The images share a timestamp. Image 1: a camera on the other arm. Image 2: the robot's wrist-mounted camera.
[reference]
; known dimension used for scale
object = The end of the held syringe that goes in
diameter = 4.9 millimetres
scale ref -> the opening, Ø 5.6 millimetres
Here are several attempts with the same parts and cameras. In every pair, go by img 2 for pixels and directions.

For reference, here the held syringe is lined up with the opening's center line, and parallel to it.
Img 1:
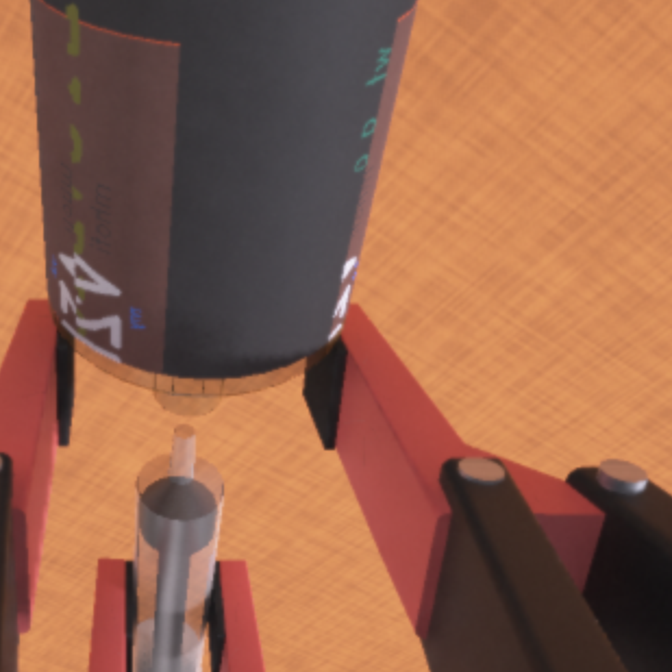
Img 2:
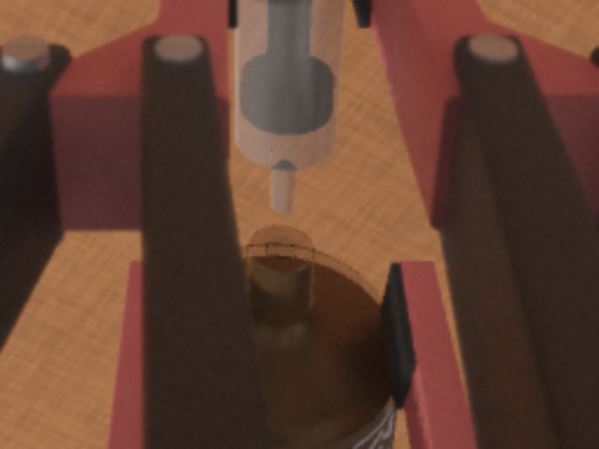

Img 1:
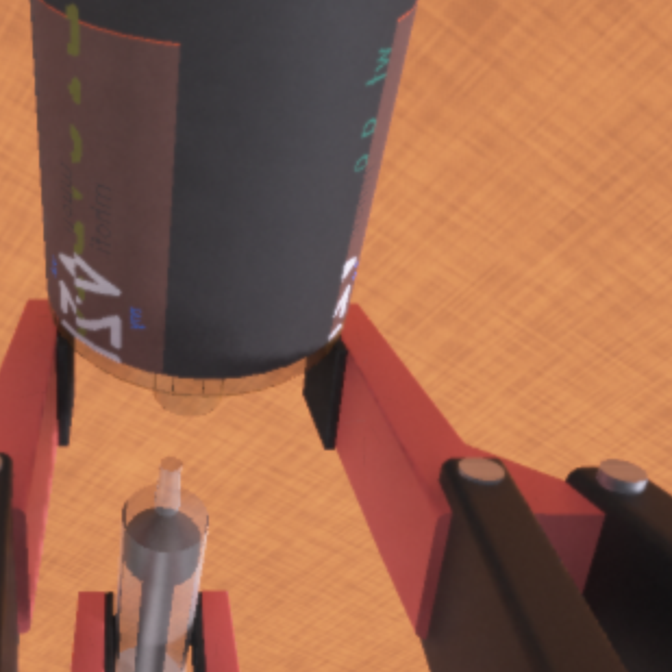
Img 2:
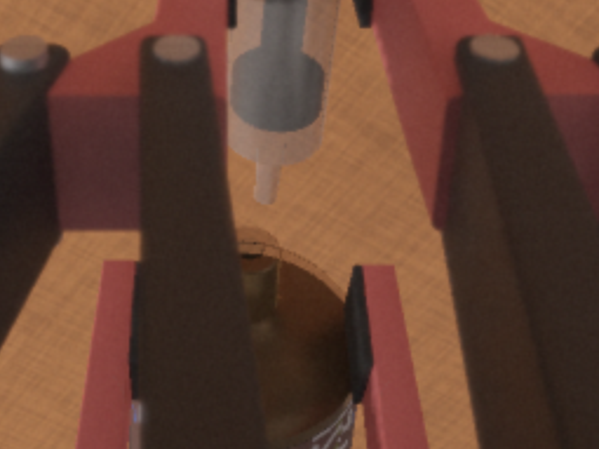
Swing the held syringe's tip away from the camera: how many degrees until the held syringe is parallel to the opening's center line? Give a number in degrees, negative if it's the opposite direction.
-1.3
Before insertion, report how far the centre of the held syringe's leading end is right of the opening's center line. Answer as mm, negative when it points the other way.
2.6
